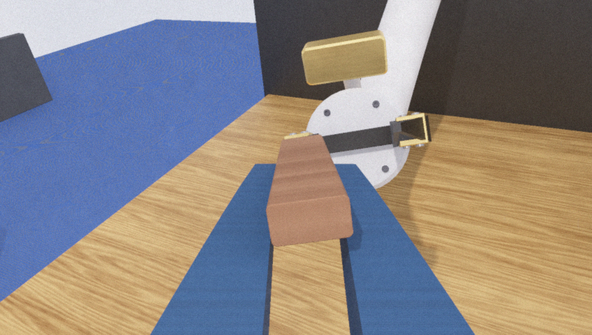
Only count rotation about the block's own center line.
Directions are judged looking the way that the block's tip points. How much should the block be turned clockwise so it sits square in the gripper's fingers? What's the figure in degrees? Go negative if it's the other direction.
8
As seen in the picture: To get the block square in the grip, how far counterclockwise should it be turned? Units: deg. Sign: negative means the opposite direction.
-8
